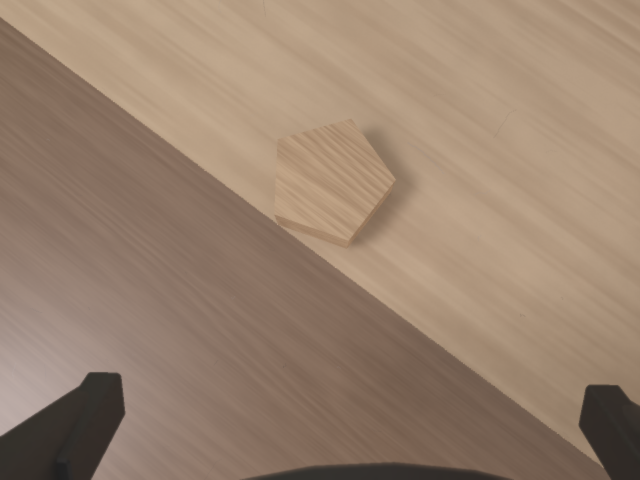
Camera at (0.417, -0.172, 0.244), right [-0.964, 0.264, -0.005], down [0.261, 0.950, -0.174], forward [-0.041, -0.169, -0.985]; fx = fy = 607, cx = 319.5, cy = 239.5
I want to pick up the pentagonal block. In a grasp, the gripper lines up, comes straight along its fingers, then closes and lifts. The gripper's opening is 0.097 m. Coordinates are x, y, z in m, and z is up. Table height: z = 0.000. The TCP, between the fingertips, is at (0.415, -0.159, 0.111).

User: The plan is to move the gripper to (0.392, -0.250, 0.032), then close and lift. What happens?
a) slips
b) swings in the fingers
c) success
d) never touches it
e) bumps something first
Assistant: d
